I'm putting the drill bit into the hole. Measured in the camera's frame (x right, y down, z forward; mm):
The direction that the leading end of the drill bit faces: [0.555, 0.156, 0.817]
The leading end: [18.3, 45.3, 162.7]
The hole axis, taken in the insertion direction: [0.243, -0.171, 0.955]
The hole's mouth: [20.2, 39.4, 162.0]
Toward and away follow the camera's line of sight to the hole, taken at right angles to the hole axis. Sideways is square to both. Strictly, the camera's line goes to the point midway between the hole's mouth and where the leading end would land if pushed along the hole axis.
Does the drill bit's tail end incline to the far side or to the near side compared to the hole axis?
Near side

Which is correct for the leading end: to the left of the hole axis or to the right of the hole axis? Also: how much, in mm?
Left, 0.2 mm

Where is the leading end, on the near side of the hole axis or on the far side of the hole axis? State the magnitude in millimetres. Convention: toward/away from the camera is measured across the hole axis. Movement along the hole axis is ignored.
Far side, 6.1 mm

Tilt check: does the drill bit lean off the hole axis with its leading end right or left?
Right
